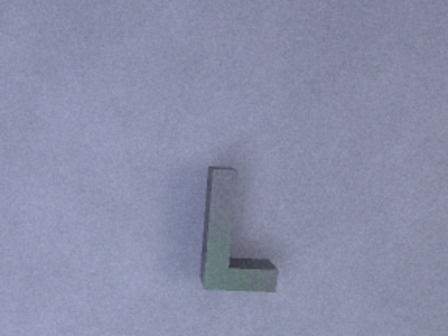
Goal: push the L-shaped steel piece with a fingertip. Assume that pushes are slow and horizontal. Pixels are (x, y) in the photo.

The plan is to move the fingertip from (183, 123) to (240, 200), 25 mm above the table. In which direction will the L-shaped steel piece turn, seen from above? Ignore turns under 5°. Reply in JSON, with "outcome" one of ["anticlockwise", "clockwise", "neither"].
{"outcome": "clockwise"}

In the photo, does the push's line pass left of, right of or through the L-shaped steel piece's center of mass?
Right of it

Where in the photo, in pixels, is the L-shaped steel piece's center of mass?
(226, 242)

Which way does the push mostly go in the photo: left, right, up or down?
down
